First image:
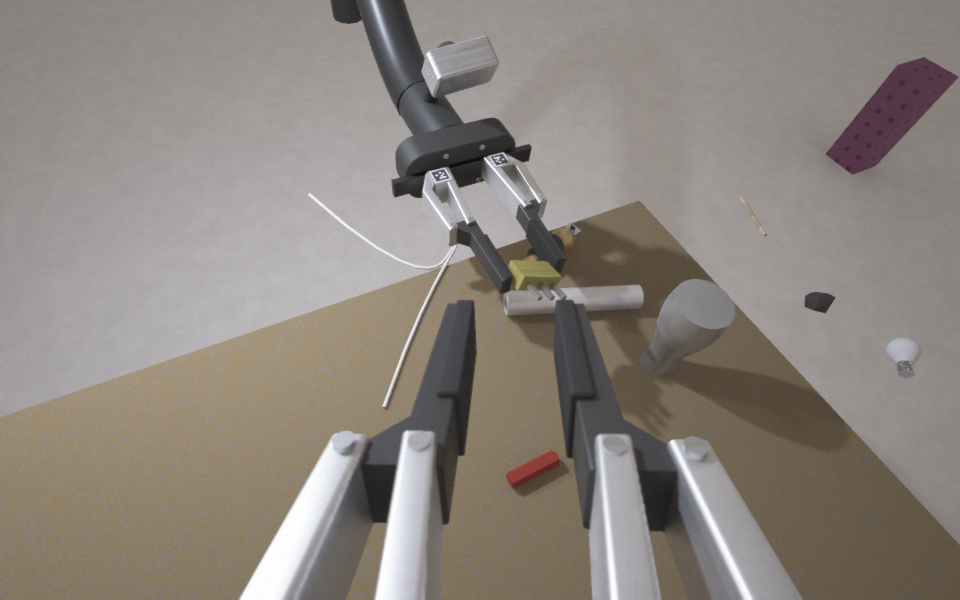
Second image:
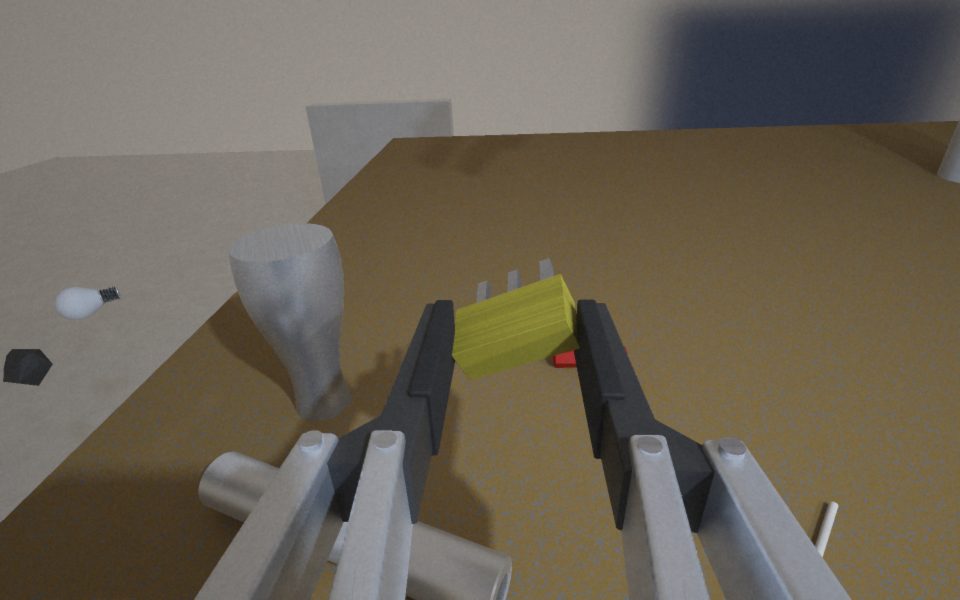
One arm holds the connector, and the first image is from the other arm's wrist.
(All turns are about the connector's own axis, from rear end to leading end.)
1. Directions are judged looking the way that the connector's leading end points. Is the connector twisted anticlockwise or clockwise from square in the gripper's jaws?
anticlockwise
